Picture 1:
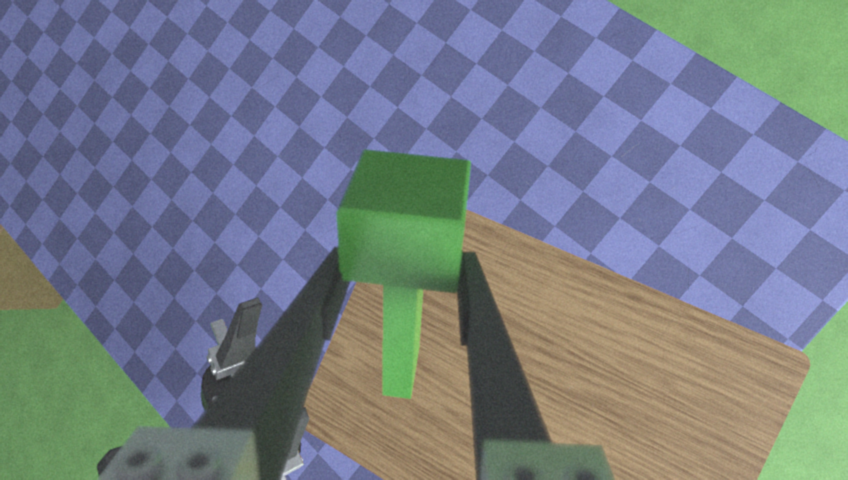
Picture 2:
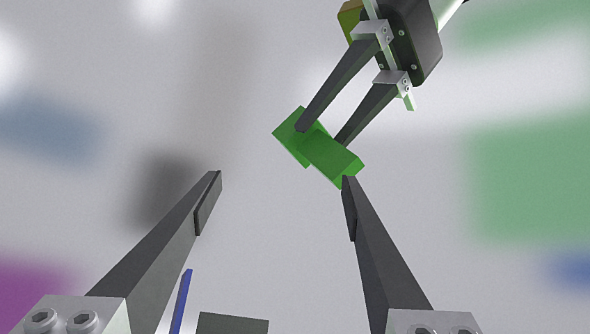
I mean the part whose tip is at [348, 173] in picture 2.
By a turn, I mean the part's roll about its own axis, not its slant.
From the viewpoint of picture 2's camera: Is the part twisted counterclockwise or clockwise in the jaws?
counterclockwise
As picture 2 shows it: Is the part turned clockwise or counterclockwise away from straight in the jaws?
counterclockwise
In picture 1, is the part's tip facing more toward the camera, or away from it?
away
